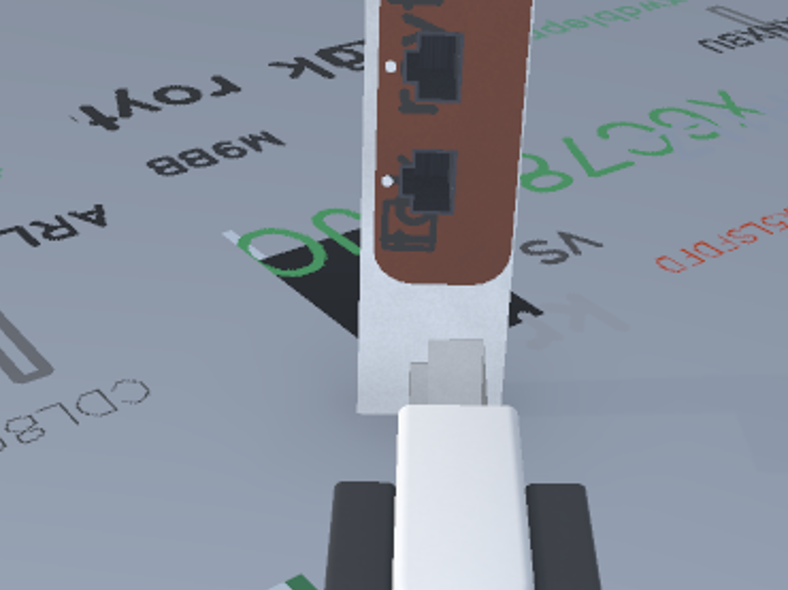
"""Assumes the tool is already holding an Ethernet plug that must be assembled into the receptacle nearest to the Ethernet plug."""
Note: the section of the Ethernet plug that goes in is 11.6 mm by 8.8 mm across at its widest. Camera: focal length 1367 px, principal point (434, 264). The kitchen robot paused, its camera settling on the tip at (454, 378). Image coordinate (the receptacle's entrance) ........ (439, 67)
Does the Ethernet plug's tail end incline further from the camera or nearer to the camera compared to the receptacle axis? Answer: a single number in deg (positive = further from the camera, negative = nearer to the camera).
0

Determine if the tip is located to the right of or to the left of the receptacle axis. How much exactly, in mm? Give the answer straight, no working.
0 mm

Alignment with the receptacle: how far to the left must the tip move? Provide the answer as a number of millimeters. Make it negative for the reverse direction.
0

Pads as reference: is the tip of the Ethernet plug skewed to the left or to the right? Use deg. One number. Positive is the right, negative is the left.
0

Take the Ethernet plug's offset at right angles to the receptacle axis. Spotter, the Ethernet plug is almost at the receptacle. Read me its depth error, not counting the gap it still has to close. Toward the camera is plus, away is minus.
-5 mm

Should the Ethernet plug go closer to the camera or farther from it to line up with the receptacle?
Closer
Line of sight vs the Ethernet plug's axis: 34 degrees
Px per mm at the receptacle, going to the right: 5.7
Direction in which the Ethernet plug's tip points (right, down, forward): [0.00, -0.49, 0.87]
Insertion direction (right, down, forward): [-0.02, -0.49, 0.87]
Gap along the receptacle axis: 89 mm
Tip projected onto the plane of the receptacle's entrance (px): (438, 95)
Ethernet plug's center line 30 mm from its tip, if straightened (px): (464, 544)
